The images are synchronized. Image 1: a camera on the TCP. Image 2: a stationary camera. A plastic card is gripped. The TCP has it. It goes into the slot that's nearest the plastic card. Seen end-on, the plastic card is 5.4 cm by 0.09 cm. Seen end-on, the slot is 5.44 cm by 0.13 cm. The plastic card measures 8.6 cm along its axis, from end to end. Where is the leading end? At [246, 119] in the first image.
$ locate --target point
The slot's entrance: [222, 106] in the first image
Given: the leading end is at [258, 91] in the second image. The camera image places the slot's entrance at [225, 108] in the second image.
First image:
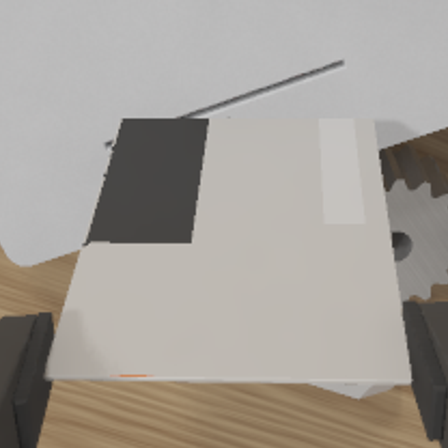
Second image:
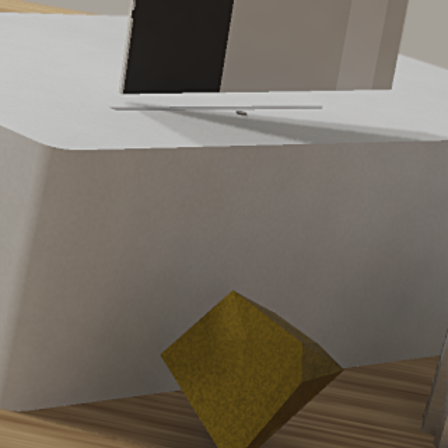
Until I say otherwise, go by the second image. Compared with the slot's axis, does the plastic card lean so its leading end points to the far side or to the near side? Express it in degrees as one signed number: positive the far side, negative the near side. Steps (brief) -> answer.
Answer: If it were straight, the plastic card would be seen about 80° from end-on
It's seen about 75° from end-on
Its rear end leans 80 - 75 = 5° to the near side, so its leading end points to the far side
Answer: 5
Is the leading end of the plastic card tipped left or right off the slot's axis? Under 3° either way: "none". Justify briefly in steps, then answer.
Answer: Leading end at [258, 91]
10 mm back along its center line: [267, 36]
If it were straight, that would be at [271, 36]
The difference has a component of 3.9 px left
At about 5.8 px/mm, that's 3.9 / 5.8 = 0.7 mm
Its rear end leans asin(0.7 / 10) = 4° that way, so its leading end points right
Answer: Right
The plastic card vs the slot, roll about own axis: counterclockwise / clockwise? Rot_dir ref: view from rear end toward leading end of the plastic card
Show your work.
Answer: Across its leading end, its midline runs from [126, 93] to [383, 89]
Matched to the slot, that would run from [153, 107] to [354, 77]
So it's rolled about 18° clockwise
Answer: Clockwise
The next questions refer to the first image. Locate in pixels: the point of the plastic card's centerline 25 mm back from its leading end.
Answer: [241, 176]
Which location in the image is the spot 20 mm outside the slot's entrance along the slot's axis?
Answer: [227, 146]
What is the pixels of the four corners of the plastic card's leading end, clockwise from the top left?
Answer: [126, 117], [366, 117], [366, 121], [127, 121]
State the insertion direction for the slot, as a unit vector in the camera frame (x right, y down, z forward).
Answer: [-0.05, -0.58, 0.81]
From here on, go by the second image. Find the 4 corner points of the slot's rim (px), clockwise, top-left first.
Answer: [116, 107], [319, 106], [324, 108], [121, 110]
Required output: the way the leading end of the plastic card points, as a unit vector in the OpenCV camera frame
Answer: [-0.07, 0.92, 0.39]
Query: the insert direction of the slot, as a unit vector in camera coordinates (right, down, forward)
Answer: [-0.16, 0.93, 0.33]
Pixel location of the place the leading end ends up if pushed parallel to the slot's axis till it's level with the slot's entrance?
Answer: [253, 112]
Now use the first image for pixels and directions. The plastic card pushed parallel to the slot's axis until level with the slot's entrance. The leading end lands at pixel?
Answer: [245, 112]
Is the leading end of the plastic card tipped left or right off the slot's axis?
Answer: Right
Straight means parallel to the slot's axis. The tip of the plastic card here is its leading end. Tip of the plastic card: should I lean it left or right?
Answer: Left.
